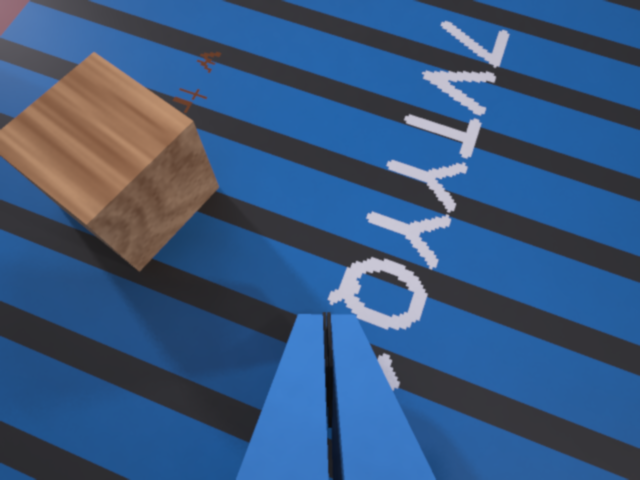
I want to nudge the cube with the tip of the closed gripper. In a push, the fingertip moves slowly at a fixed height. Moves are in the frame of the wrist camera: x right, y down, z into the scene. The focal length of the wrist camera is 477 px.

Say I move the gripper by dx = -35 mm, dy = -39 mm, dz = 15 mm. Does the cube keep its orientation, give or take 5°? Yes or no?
No

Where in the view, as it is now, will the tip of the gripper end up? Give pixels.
(176, 156)

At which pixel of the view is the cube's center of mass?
(118, 167)
